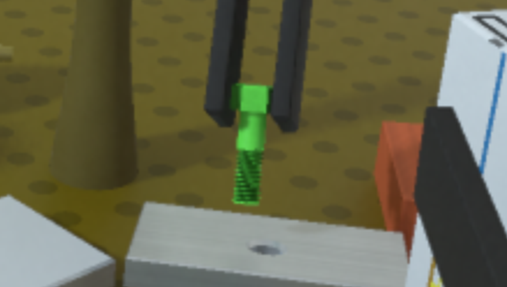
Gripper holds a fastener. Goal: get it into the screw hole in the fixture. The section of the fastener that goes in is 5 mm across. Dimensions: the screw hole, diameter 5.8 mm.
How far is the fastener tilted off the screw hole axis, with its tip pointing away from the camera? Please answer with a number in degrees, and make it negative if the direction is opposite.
-12
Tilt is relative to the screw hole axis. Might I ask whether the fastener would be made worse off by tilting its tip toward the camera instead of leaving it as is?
Yes
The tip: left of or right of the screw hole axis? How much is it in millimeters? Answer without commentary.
4.6 mm left
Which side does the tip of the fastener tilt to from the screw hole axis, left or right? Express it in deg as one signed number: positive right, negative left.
+2
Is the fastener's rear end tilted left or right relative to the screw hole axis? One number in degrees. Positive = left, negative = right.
+2
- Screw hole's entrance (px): (266, 247)
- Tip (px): (246, 202)
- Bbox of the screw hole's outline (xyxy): [250, 241, 282, 253]
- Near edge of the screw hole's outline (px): (266, 252)
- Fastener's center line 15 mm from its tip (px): (252, 120)
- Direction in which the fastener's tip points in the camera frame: [-0.07, 1.00, 0.06]
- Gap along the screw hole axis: 7.1 mm
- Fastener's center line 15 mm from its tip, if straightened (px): (255, 123)
